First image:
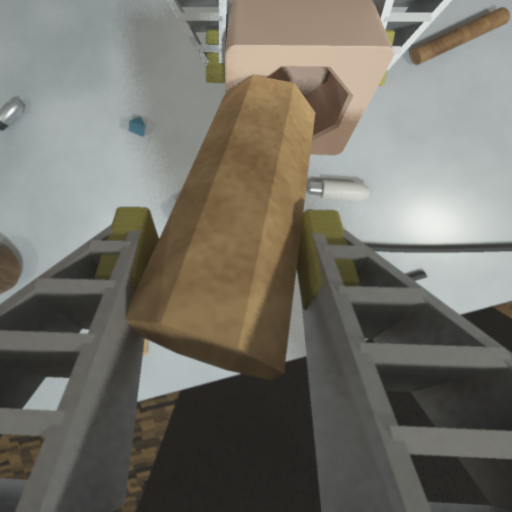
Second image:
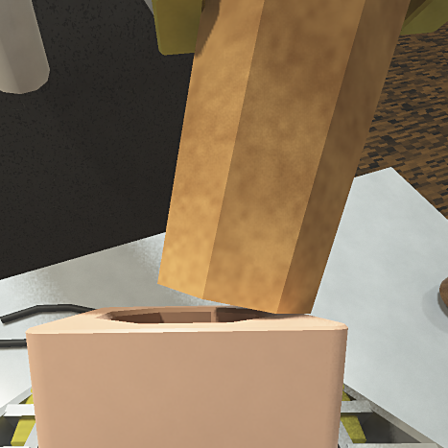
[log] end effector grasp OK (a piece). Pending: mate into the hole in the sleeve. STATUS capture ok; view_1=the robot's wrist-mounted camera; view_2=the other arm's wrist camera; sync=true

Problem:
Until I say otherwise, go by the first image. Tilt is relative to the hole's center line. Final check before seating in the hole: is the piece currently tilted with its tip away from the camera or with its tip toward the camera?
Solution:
It is tilted with its tip 9° away from the camera.
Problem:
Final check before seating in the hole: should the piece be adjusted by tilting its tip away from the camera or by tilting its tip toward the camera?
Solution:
It should be adjusted by tilting its tip 9° toward the camera.
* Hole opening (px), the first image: (293, 111)
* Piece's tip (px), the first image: (265, 118)
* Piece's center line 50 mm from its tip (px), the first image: (222, 271)
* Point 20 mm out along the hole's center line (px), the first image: (298, 163)
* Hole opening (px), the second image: (185, 313)
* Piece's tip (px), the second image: (231, 294)
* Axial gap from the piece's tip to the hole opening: 3.4 mm
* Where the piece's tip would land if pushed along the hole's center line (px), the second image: (230, 312)
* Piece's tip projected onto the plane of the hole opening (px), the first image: (265, 110)
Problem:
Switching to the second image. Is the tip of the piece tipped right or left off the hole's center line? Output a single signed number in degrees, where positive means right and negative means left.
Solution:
-12
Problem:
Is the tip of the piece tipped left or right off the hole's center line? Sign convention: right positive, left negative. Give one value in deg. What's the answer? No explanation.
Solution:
-12
